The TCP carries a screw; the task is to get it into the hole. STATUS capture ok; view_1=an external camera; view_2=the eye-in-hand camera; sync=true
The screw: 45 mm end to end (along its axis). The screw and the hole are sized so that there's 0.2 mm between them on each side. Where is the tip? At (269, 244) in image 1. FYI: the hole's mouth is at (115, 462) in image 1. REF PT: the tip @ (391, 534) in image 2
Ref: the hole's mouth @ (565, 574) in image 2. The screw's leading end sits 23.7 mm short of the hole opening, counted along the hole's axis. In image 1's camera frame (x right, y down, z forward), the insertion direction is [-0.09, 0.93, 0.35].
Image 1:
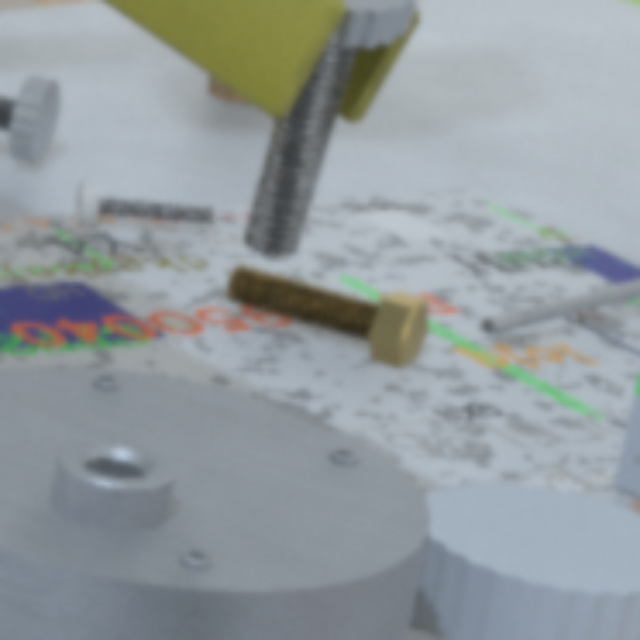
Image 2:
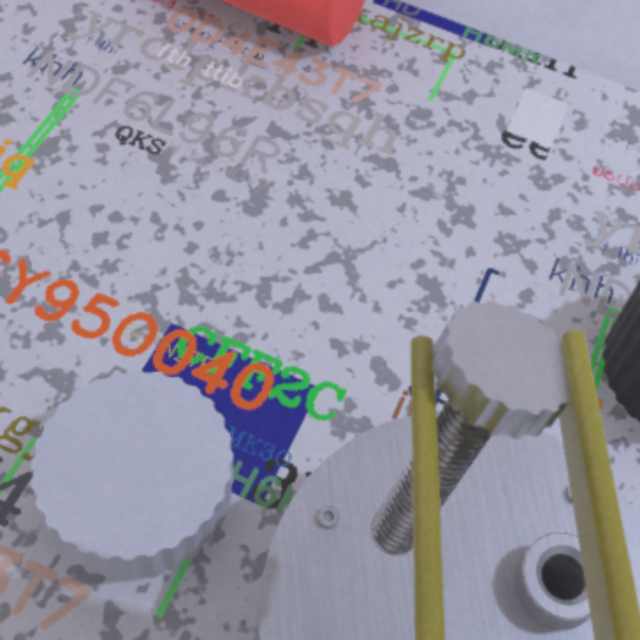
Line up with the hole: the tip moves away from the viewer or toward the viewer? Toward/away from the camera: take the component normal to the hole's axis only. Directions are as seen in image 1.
Toward
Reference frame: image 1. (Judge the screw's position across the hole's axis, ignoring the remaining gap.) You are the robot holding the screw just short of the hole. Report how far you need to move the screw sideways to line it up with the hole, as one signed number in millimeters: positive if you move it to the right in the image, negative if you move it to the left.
-15.7 mm
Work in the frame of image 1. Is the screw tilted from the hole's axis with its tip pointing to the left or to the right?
Left
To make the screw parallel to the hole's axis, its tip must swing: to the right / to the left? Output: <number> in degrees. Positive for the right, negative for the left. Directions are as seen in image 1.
4.5
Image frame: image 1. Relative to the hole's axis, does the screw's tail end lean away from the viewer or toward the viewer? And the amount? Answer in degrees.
18.7° toward
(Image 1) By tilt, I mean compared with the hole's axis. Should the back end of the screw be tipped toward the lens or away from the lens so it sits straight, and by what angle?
Away from the lens, 18.7°
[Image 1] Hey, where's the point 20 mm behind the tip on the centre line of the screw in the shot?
(302, 128)
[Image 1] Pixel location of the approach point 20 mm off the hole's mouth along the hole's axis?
(137, 322)
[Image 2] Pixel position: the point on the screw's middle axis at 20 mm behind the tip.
(439, 462)
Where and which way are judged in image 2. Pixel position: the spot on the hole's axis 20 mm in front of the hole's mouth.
(596, 538)
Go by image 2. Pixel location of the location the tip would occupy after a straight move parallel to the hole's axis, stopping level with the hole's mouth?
(374, 579)
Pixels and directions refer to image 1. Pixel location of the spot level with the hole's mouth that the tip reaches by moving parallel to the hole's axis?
(242, 401)
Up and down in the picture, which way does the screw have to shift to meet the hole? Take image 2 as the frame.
Up
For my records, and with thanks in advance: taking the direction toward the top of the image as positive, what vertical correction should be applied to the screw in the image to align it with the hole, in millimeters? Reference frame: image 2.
+2.1 mm
